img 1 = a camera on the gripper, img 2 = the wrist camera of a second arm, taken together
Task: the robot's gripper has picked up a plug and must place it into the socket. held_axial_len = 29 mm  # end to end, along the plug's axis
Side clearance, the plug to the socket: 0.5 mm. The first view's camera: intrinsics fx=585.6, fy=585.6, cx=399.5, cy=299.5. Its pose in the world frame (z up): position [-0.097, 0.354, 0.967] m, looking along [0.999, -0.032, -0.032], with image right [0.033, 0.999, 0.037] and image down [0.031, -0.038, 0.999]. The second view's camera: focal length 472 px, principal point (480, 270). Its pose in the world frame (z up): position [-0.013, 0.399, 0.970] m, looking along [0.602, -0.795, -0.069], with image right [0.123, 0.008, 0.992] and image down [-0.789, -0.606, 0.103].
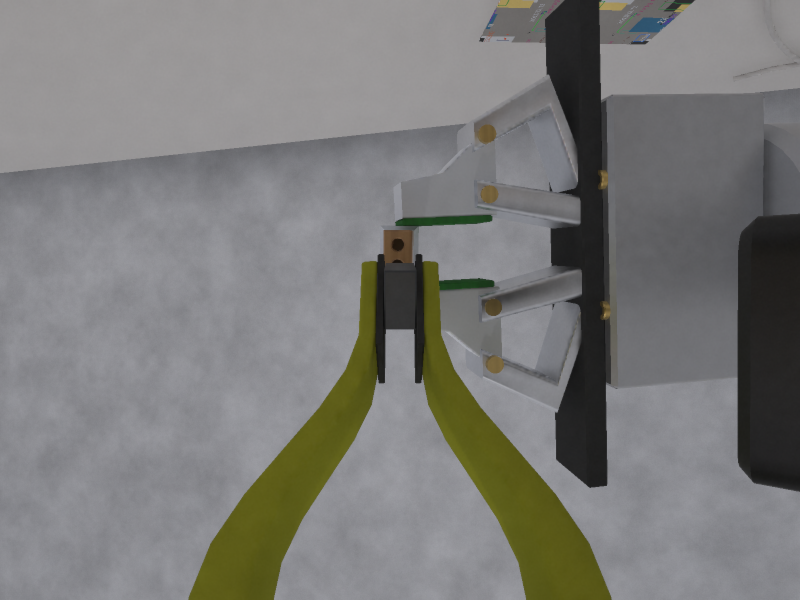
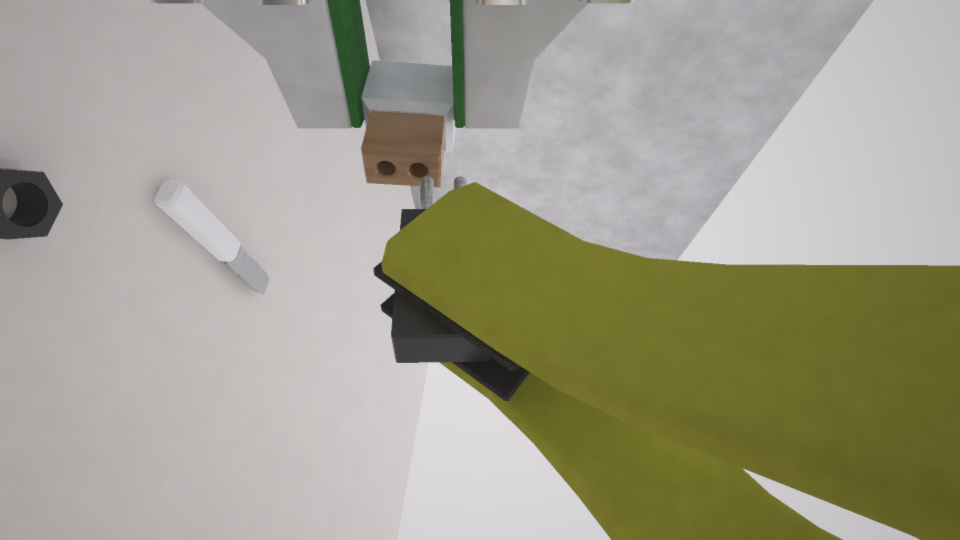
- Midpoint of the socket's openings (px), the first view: (397, 255)
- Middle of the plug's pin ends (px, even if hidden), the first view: (399, 283)
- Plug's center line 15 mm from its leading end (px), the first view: (399, 291)
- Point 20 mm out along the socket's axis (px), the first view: (394, 255)
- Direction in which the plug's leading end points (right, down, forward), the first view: [-0.01, -0.14, 0.99]
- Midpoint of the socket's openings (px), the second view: (402, 170)
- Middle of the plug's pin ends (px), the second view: (443, 181)
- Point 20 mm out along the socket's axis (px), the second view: (384, 272)
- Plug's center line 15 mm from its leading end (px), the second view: (443, 255)
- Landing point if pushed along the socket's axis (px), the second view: (444, 169)
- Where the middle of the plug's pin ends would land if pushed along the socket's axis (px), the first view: (399, 282)
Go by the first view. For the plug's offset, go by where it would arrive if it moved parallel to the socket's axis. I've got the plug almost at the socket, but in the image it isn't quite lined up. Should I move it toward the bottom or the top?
top
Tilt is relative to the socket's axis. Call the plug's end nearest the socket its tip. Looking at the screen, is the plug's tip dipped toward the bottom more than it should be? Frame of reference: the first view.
No
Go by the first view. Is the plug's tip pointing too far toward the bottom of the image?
No
